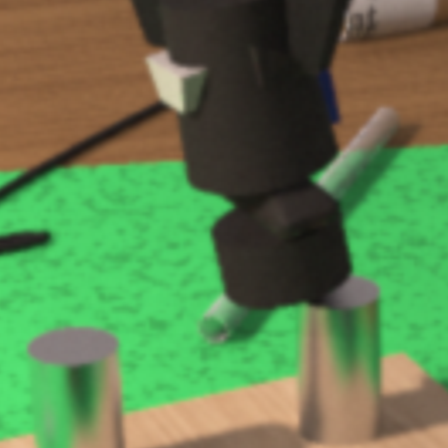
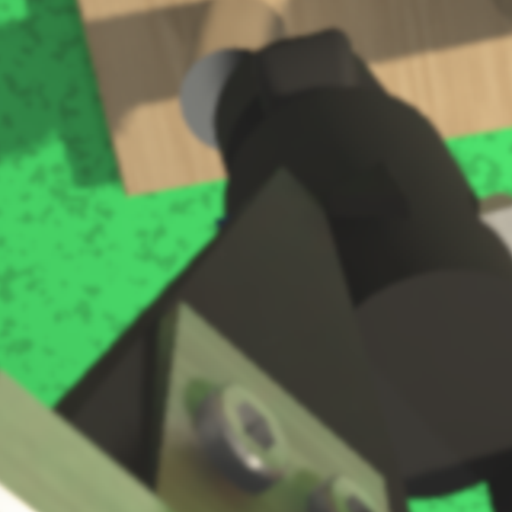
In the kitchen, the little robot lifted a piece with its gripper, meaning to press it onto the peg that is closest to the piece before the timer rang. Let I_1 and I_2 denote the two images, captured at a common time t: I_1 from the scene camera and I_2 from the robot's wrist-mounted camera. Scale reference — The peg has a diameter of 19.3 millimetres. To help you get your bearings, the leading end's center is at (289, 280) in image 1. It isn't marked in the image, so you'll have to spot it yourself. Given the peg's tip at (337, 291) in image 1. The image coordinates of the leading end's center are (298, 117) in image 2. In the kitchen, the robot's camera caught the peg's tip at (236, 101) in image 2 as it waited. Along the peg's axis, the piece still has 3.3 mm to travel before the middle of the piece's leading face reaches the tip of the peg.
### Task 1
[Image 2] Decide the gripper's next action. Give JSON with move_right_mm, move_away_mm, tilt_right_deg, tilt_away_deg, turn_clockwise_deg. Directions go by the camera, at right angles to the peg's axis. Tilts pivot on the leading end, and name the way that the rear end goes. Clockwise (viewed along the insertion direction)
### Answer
{"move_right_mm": -10.4, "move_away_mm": -1.8, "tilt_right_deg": -9, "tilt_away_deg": -2, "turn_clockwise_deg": 0}
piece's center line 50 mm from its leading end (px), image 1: (242, 71)
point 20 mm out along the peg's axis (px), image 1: (335, 208)
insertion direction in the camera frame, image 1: [0.00, 0.91, 0.41]
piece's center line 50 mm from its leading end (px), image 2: (384, 284)
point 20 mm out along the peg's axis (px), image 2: (233, 149)
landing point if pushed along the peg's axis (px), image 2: (297, 109)
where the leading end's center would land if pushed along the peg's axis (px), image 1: (289, 294)
